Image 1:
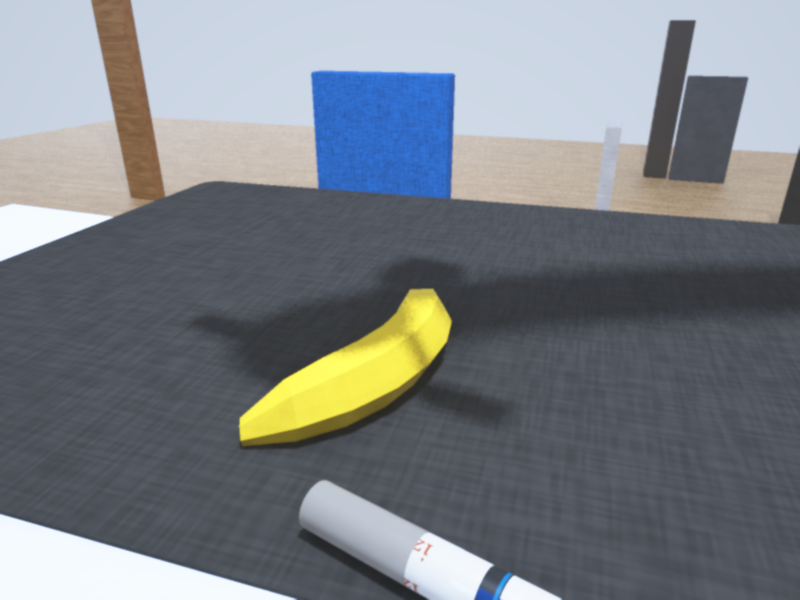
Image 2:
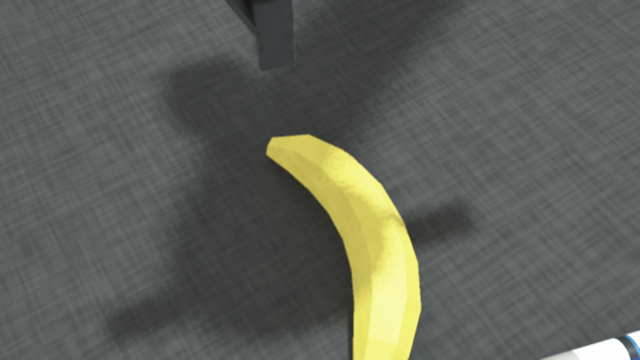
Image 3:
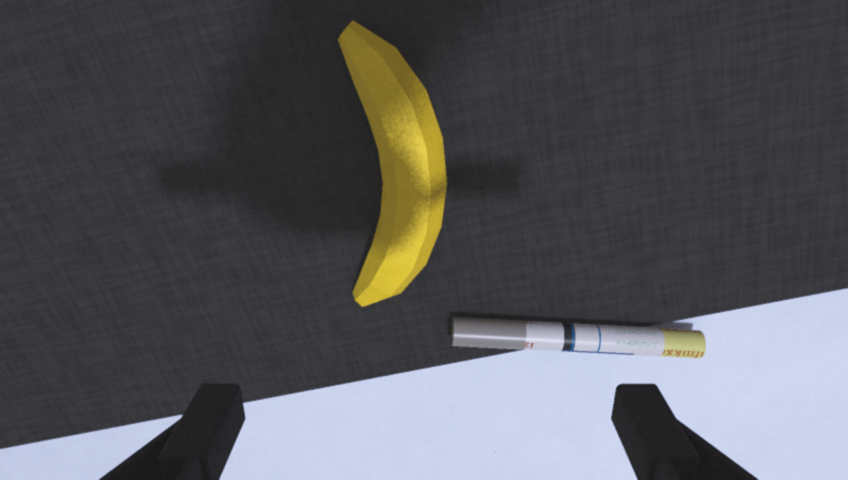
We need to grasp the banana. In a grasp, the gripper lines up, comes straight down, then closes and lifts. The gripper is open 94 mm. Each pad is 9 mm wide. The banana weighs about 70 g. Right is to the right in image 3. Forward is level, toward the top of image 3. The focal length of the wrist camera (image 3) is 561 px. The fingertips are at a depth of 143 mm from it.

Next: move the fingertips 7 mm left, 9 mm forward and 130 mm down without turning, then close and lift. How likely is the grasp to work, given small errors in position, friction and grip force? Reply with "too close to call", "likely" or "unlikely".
unlikely
